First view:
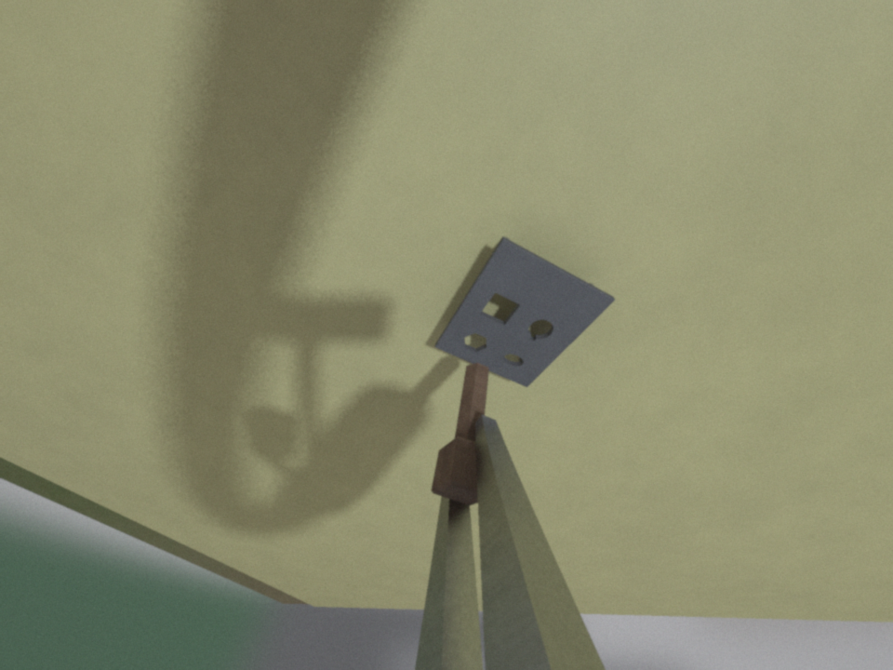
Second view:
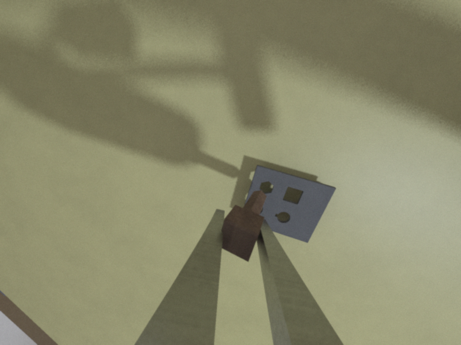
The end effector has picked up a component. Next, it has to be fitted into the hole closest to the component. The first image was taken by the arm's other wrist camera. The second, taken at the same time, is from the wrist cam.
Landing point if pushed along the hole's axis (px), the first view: (477, 352)
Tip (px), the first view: (477, 370)
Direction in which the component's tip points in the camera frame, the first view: [0.17, -0.72, 0.67]
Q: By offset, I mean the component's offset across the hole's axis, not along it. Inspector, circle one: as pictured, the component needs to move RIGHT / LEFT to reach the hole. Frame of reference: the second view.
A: Right
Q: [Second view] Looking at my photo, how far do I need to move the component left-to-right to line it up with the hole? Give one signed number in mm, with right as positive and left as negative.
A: +6.5 mm
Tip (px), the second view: (259, 197)
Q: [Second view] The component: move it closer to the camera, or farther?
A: Closer
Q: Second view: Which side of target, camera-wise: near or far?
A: Far.
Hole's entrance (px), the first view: (475, 342)
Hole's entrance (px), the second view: (266, 187)
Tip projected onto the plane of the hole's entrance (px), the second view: (259, 190)
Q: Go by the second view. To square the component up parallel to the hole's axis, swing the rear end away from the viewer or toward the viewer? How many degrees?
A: 3° away
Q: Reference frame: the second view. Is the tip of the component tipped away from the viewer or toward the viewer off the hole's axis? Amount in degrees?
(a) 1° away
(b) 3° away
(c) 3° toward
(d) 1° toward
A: b
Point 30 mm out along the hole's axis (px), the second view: (267, 202)
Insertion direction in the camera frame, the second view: [0.19, -0.29, 0.94]
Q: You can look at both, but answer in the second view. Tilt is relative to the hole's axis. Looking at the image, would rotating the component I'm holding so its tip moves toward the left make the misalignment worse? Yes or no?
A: No
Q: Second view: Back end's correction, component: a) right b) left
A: a
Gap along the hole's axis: 14.2 mm
